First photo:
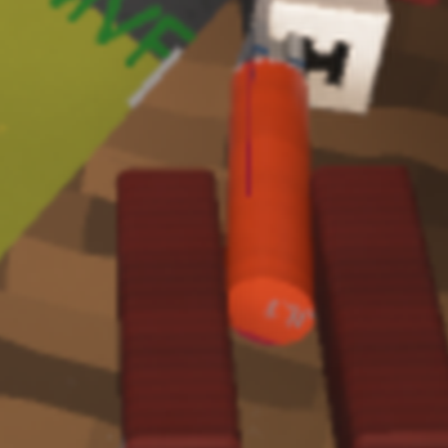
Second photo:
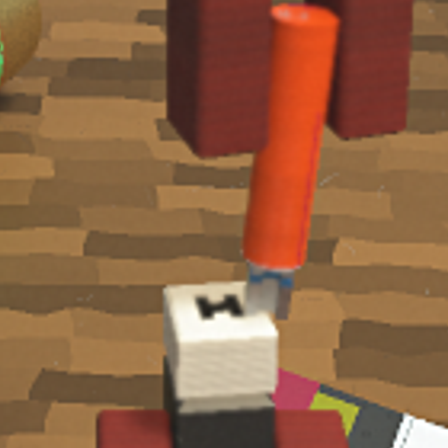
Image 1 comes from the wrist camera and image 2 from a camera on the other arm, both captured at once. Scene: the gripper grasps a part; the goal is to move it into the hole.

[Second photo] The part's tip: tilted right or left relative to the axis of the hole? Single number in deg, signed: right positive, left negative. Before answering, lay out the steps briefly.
Tip at (265, 307)
30 mm back along its center line: (302, 28)
If it were straight, that would be at (274, 28)
The difference has a component of 28.8 px right
At about 10.66 px/mm, that's 28.8 / 10.66 = 2.7 mm
Its rear end leans asin(2.7 / 30) = 5° that way, so its tip points left
Answer: -5

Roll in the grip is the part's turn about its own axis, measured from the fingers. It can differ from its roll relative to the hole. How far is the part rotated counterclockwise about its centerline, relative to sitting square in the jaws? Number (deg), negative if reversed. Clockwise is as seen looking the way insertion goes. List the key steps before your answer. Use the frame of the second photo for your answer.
Across its tip, its midline runs from (244, 305) to (286, 310)
Square in the fingers, that would run from (246, 309) to (285, 306)
So it's rolled about 20° clockwise
Answer: -20

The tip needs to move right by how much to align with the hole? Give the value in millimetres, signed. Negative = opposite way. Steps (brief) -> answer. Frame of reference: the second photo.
Tip at (265, 307), hole at (219, 307)
Gap along the axis ≈ 0.4 mm
Pushed straight in, it lands at (265, 310)
Its miss has a component of 46.6 px right
Scale that way ≈ 10.0 px/mm
Offset = 46.6 / 10.0 = 4.7 mm
Answer: -4.7

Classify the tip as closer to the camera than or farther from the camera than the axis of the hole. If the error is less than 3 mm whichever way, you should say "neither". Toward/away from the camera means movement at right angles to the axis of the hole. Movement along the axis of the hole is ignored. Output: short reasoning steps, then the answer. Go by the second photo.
The second photo: tip at (265, 307), hole at (219, 307)
The first photo: tip at (269, 45), hole at (320, 61)
Let g be the gap along the axis, d the offset away from the second photo's camera, and s the offset to the right in the second photo
s ≈ 4.7 mm
In the second photo it looks 0.2 mm out along the axis: 0.85 g + 0.53 d - 0.01 s = 0.2
In the first photo it looks -3.9 mm across the axis (right is positive): -0.53 d - 0.85 s = -3.9
Solving: g = 0.4 mm, d = -0.2 mm
Answer: neither
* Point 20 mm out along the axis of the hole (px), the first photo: (349, 224)
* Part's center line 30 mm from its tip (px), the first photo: (268, 298)
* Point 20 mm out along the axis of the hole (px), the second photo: (222, 126)
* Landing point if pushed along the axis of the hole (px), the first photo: (269, 43)

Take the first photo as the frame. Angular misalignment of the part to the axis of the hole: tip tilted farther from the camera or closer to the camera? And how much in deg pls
Farther, 2 degrees

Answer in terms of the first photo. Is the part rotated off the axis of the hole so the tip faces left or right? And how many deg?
Right, 5 degrees
